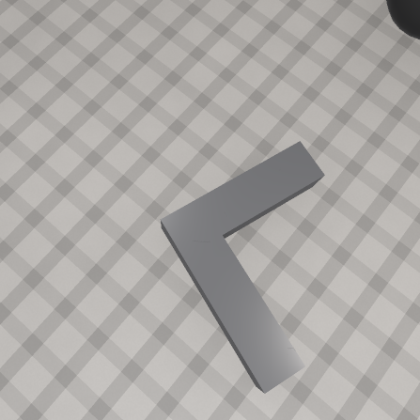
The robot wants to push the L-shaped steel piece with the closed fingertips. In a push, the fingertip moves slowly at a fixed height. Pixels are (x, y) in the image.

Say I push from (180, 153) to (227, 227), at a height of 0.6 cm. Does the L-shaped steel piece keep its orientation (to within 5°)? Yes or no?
Yes
